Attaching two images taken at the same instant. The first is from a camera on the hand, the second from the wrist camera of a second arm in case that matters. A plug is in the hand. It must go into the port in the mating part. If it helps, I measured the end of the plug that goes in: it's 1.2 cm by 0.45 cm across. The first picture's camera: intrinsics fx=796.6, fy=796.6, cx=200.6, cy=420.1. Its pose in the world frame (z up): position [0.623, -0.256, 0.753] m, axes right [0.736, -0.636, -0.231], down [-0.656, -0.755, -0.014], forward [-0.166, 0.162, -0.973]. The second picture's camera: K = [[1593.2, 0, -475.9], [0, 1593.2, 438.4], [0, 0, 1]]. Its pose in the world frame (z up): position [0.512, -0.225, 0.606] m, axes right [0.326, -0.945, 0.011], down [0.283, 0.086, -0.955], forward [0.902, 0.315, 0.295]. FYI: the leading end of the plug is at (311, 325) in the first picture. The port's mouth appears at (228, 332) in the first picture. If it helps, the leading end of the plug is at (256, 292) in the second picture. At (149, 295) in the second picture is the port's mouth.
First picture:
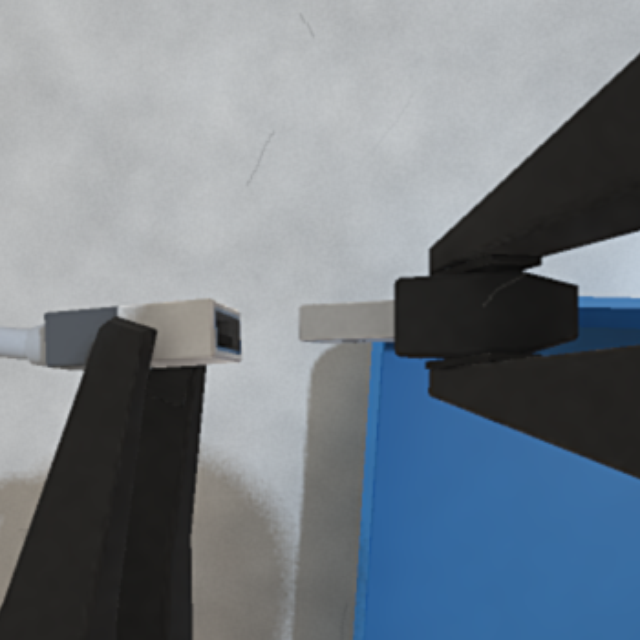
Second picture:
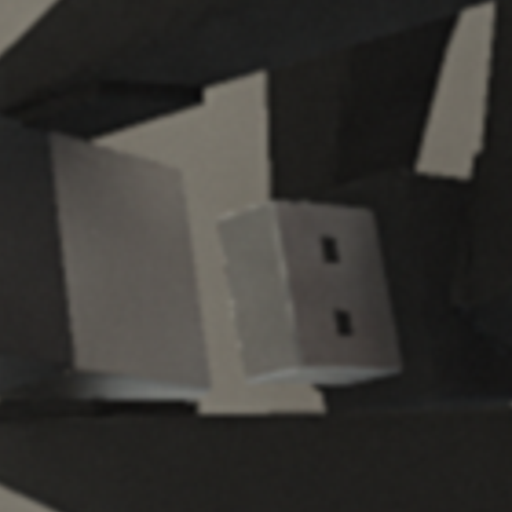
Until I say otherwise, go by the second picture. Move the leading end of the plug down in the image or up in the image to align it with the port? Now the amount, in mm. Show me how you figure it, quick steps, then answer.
Leading end at (256, 292), port at (149, 295)
Gap along the axis ≈ 11.8 mm
Pushed straight in, it lands at (146, 265)
Its miss has a component of 29.0 px up in the image
Scale that way ≈ 15.69 px/mm
Offset = 29.0 / 15.69 = 1.8 mm
Answer: 1.8 mm down
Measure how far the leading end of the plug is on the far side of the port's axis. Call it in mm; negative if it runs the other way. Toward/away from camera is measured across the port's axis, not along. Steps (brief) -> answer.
The second picture: leading end at (256, 292), port at (149, 295)
The first picture: leading end at (311, 325), port at (228, 332)
Let g be the gap along the axis, d the offset away from the second picture's camera, and s the offset downward in the second picture
s ≈ -1.8 mm
In the second picture it looks 6.7 mm out along the axis: 0.62 g - 0.79 d - 0.01 s = 6.7
In the first picture it looks 10.9 mm out along the axis: 0.97 g - 0.1 d + 0.24 s = 10.9
Solving: g = 11.8 mm, d = 0.8 mm
Answer: +0.8
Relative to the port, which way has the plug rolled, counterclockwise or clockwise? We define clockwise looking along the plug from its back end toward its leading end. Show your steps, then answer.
Across its leading end, its midline runs from (241, 208) to (271, 377)
Matched to the port, that would run from (238, 209) to (274, 376)
So it's rolled about 2° counterclockwise
Answer: Counterclockwise
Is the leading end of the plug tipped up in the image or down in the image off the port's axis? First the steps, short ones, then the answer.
Leading end at (256, 292)
20 mm back along its center line: (422, 300)
If it were straight, that would be at (417, 331)
The difference has a component of 31.3 px up in the image
At about 13.58 px/mm, that's 31.3 / 13.58 = 2.3 mm
Its back end leans asin(2.3 / 20) = 7° that way, so its leading end points down in the image
Answer: Down
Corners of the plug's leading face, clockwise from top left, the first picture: (298, 304), (323, 311), (323, 343), (298, 341)
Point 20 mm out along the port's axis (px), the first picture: (377, 321)
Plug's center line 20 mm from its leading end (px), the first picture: (473, 318)
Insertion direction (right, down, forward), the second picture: [-0.85, -0.10, -0.52]
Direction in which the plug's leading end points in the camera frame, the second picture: [-0.86, 0.02, -0.51]
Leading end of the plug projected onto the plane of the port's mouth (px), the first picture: (224, 331)
